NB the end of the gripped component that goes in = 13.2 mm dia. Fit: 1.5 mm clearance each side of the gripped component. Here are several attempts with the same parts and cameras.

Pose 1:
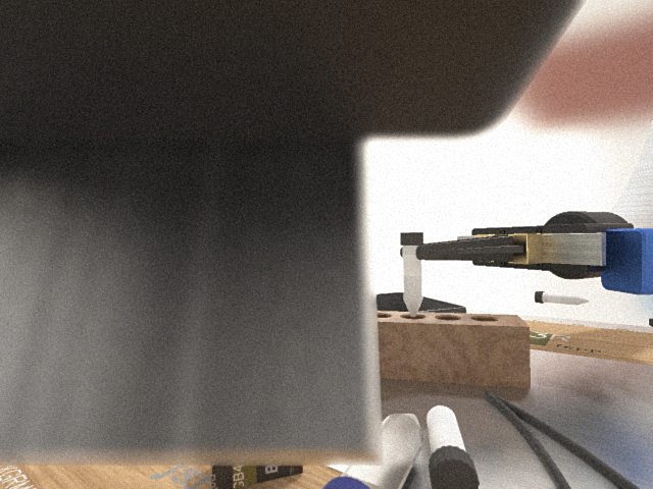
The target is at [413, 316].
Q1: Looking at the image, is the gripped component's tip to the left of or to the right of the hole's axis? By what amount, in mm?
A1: 0 mm
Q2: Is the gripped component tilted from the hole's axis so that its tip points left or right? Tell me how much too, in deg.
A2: 0°

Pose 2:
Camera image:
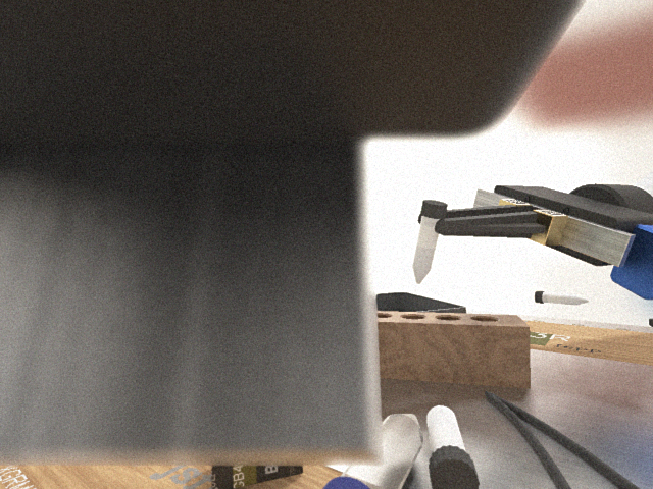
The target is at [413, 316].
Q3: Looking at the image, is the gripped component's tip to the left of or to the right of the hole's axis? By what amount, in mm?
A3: 4 mm right
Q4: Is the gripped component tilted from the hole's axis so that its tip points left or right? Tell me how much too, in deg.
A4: 12° left

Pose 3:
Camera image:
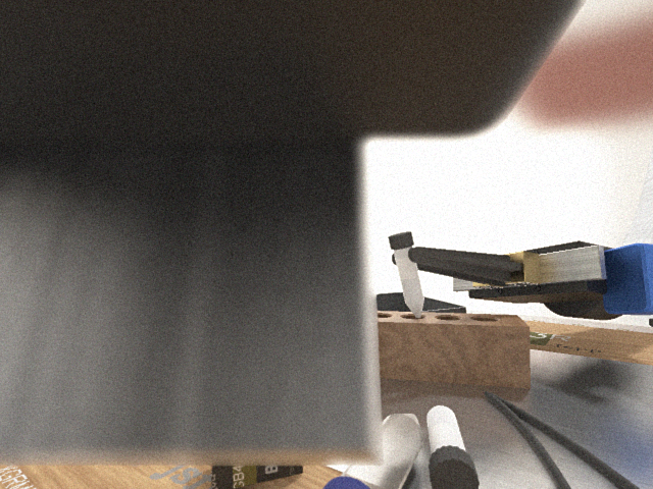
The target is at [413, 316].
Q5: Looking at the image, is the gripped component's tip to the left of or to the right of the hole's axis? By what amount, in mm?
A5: 3 mm right
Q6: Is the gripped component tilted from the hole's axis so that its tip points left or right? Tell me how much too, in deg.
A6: 11° right

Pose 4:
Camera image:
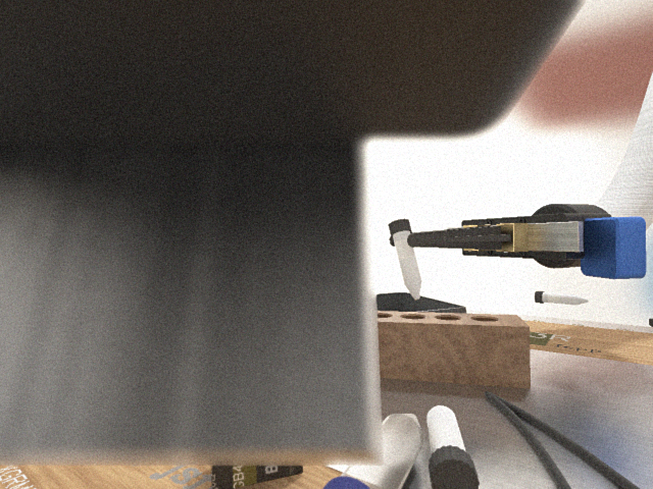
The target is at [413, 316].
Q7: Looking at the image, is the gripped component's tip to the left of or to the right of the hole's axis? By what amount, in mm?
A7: 3 mm right
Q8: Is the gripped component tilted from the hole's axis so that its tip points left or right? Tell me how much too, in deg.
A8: 12° right

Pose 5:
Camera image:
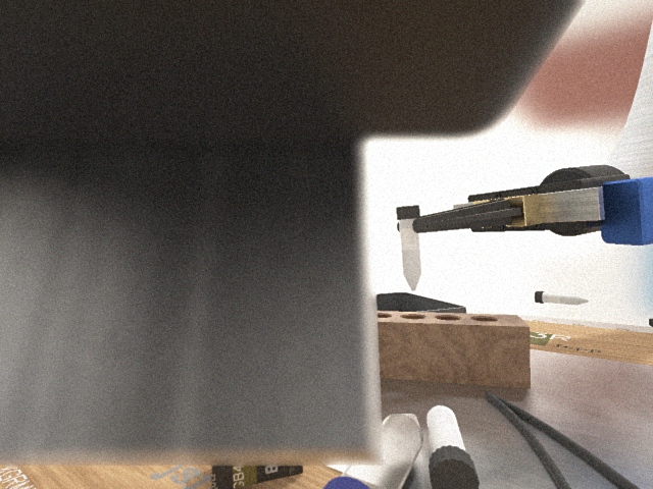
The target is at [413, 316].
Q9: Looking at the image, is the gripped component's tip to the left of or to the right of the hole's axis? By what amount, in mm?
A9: 0 mm
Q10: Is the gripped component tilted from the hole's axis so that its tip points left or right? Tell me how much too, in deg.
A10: 3° right

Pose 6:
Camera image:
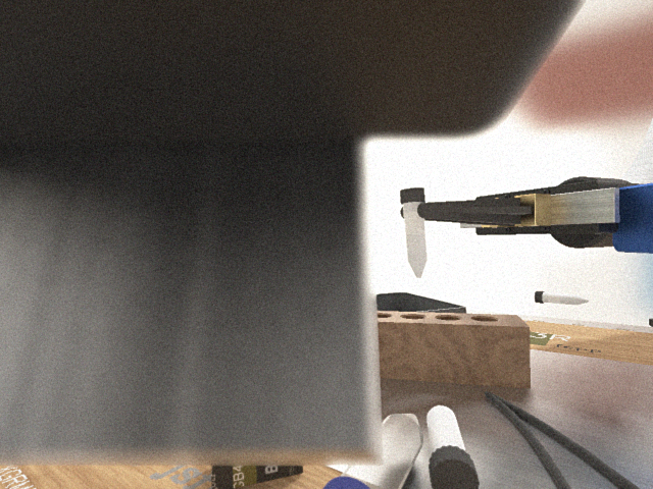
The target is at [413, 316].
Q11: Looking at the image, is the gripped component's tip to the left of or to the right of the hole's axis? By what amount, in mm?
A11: 4 mm right
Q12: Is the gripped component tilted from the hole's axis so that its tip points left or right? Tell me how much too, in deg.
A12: 3° right

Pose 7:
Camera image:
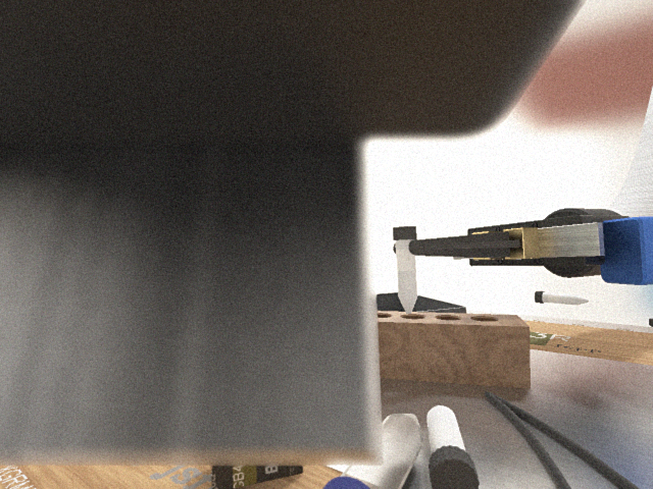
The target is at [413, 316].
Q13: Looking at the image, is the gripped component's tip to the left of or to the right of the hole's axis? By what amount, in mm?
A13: 3 mm left
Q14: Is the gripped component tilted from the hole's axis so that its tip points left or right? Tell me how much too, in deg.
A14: 2° right

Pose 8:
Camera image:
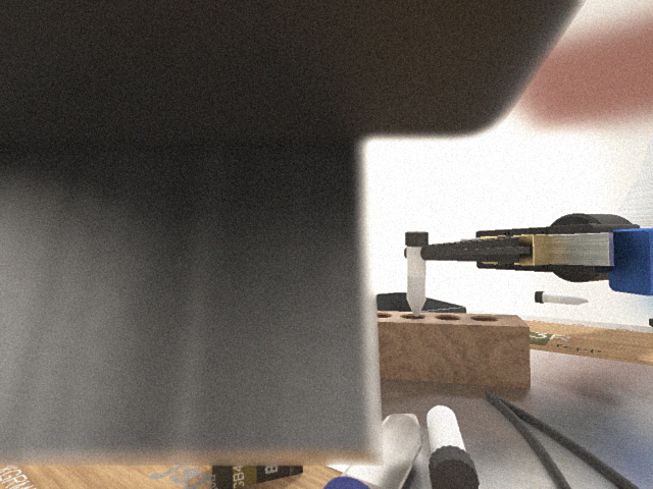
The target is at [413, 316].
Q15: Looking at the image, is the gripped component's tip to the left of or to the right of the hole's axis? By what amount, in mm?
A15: 2 mm right
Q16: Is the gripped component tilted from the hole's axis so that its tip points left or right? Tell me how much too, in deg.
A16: 1° left
